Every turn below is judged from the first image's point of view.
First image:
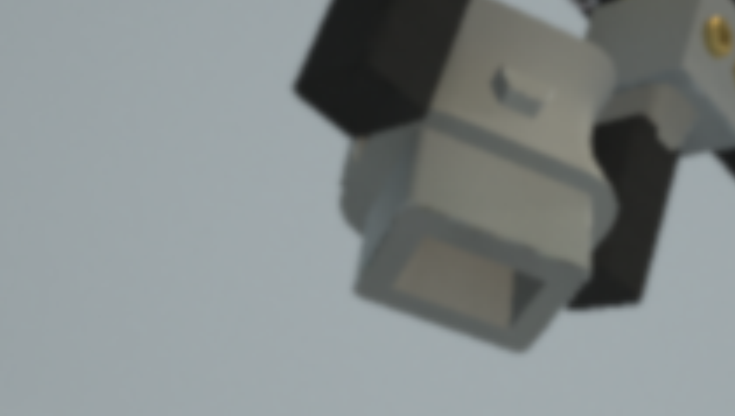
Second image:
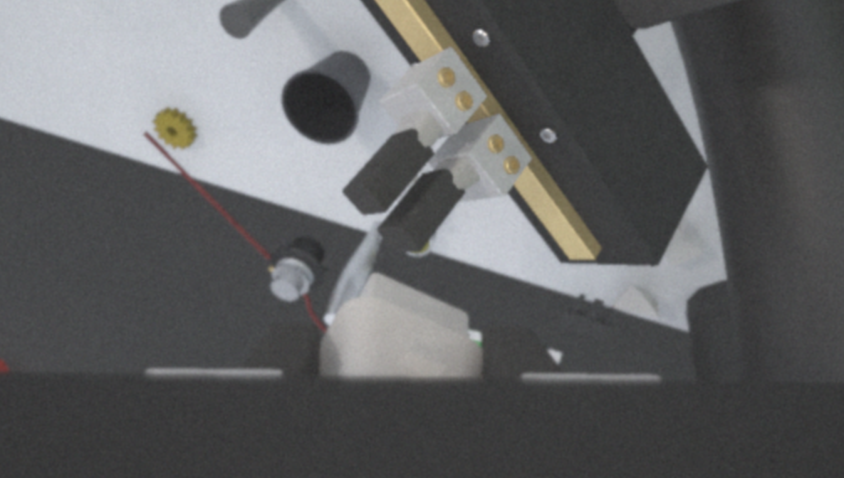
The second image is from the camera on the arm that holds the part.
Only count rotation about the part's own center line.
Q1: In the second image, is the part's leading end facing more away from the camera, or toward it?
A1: away
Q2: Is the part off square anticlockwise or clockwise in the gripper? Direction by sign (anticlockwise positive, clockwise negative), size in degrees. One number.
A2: 25.0
